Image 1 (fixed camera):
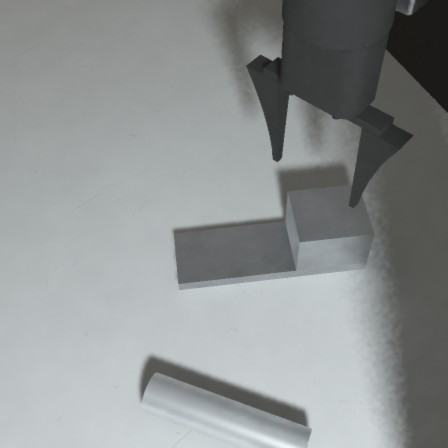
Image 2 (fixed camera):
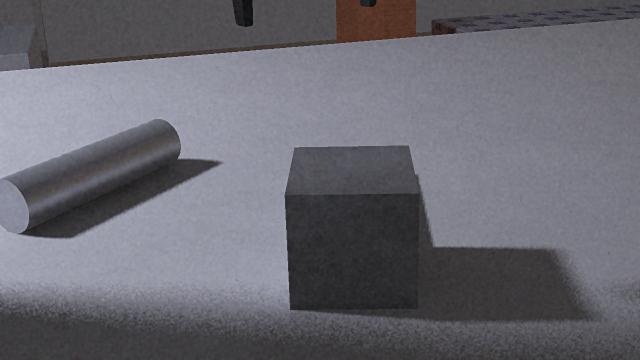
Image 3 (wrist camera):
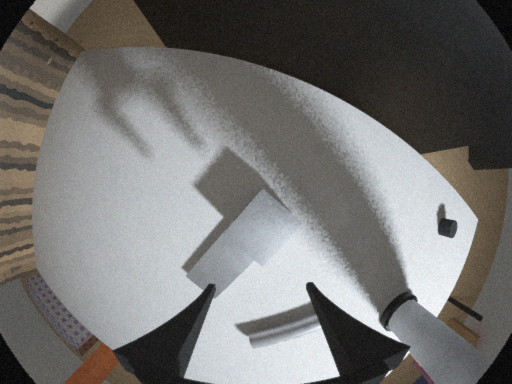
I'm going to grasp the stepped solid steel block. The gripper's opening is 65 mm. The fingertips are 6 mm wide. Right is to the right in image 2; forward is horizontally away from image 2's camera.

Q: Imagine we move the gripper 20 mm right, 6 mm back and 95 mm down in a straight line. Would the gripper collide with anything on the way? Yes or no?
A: Yes
